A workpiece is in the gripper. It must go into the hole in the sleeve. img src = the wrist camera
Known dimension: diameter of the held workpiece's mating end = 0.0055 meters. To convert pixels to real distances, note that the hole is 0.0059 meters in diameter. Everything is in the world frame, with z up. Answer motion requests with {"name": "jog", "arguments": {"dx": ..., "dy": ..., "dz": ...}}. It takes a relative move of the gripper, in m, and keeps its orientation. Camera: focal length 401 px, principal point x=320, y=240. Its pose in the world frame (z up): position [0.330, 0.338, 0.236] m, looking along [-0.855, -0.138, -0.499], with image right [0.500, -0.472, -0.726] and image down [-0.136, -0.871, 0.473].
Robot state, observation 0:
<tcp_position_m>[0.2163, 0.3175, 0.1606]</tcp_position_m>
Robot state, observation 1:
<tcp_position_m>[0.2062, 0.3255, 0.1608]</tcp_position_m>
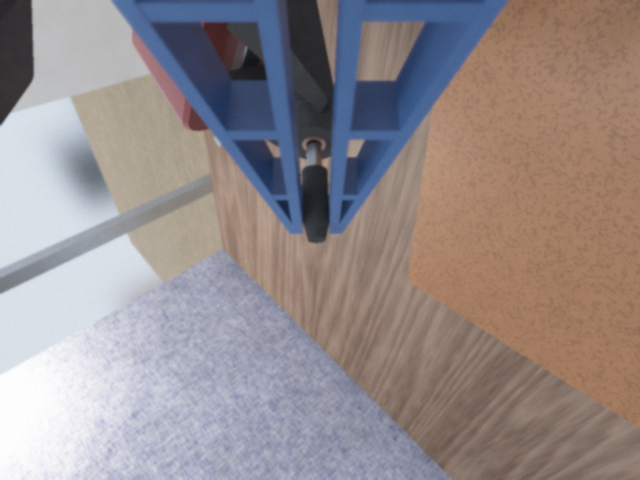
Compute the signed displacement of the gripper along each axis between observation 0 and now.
[-0.0101, 0.0080, 0.0002]
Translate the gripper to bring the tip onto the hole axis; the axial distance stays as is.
{"name": "jog", "arguments": {"dx": 0.0000, "dy": 0.0000, "dz": 0.0000}}
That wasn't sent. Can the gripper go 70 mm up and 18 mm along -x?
{"name": "jog", "arguments": {"dx": -0.0180, "dy": 0.0000, "dz": 0.0700}}
